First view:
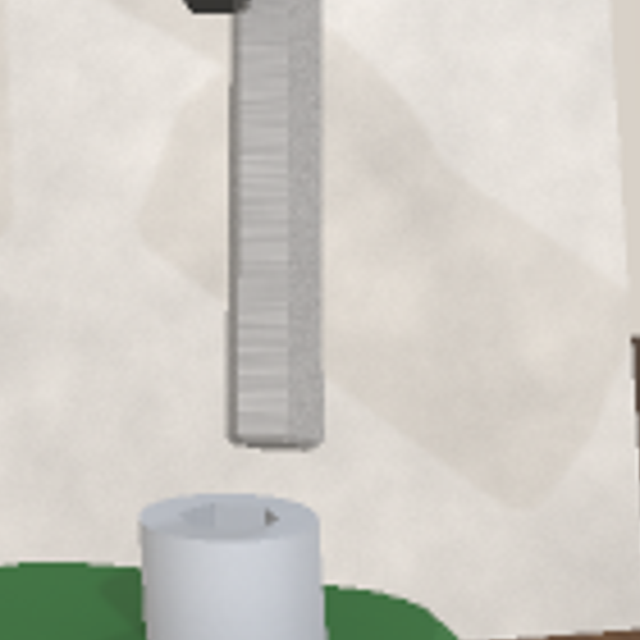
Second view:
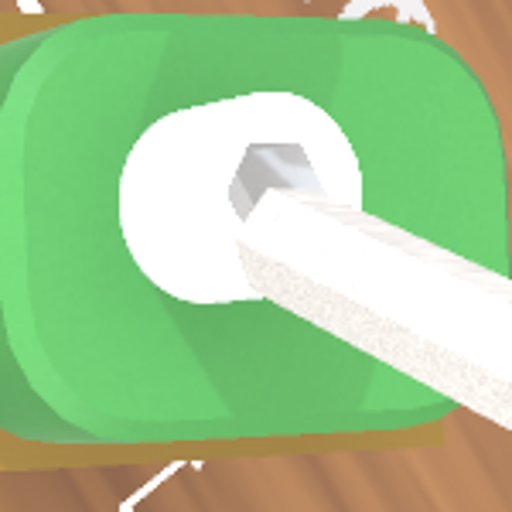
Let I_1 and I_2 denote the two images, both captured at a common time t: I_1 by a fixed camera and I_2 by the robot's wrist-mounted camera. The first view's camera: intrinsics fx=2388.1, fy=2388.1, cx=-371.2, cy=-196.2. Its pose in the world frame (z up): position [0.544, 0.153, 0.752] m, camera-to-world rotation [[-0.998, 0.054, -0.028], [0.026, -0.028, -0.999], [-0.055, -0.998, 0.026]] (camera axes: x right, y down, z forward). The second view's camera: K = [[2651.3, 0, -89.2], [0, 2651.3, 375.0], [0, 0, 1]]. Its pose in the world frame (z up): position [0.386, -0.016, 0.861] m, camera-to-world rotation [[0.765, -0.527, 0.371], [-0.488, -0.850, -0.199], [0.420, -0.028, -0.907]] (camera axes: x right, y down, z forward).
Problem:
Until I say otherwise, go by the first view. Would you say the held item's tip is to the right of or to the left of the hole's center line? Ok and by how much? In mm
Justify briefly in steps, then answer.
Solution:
Leading end at (274, 446), hole at (228, 516)
Gap along the axis ≈ 5.6 mm
Pushed straight in, it lands at (278, 508)
Its miss has a component of 50.8 px right
Scale that way ≈ 11.61 px/mm
Offset = 50.8 / 11.61 = 4.4 mm
Answer: right, 4.4 mm
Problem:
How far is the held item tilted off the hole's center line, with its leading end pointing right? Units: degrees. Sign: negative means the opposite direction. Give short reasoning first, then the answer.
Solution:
Leading end at (274, 446)
30 mm back along its center line: (275, 116)
If it were straight, that would be at (253, 109)
The difference has a component of 23.1 px right
At about 11.28 px/mm, that's 23.1 / 11.28 = 2.0 mm
Its back end leans asin(2.0 / 30) = 4° that way, so its leading end points left
Answer: -4
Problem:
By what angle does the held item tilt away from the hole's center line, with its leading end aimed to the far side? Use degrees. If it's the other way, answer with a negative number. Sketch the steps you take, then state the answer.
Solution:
If it were straight, the held item would be seen about 76° from end-on
It's seen about 96° from end-on
Its back end leans 96 - 76 = 20° to the far side, so its leading end points to the near side
Answer: -20
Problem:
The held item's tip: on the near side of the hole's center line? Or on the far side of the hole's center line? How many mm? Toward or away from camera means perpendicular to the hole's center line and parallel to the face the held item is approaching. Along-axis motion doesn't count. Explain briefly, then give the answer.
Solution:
The first view: leading end at (274, 446), hole at (228, 516)
The second view: leading end at (279, 237), hole at (276, 193)
Let g be the gap along the axis, d the offset away from the first view's camera, and s the offset to the right in the first view
s ≈ 4.4 mm
In the first view it looks 6.1 mm out along the axis: 0.96 g + 0.27 d = 6.1
In the second view it looks 3.2 mm across the axis (down is positive): 0.99 d + 0.12 s = 3.2
Solving: g = 5.6 mm, d = 2.7 mm
Answer: far side, 2.7 mm
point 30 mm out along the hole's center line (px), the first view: (207, 177)
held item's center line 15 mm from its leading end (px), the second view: (398, 297)
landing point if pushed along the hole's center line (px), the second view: (239, 243)
